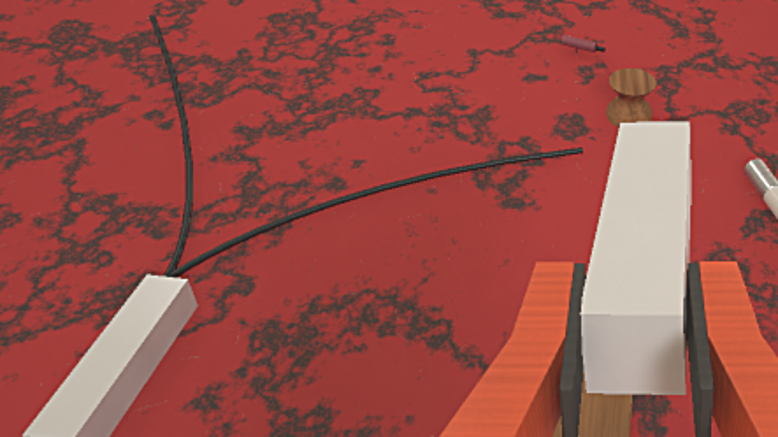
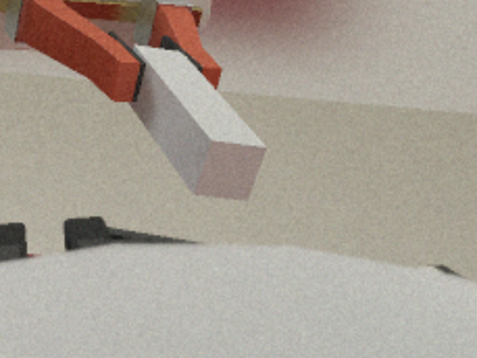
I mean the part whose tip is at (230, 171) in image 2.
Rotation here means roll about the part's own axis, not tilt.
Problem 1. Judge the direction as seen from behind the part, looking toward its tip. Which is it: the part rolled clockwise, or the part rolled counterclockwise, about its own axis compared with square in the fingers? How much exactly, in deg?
3° counterclockwise
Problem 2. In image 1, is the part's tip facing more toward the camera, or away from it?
Away
